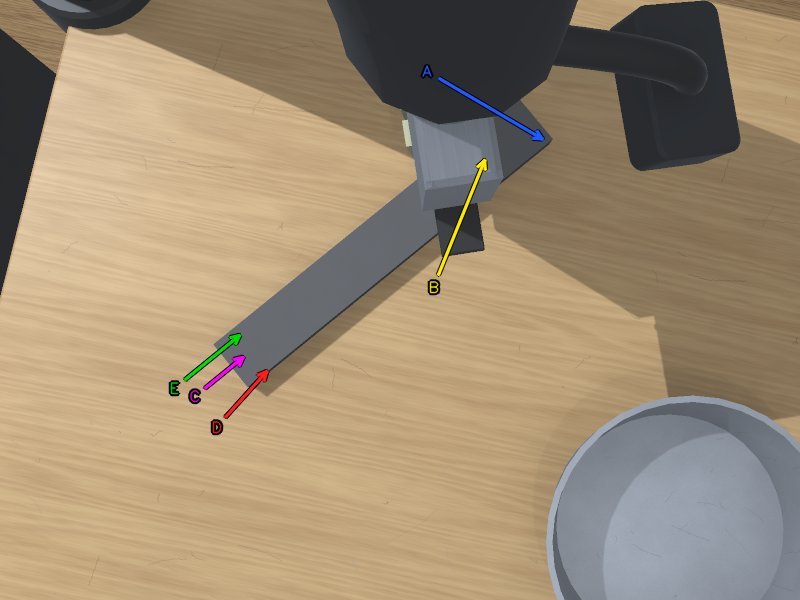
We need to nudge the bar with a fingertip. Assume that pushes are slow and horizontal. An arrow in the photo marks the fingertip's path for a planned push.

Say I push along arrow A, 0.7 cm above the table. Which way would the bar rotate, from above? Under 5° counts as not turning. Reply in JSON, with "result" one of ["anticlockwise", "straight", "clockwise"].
{"result": "clockwise"}
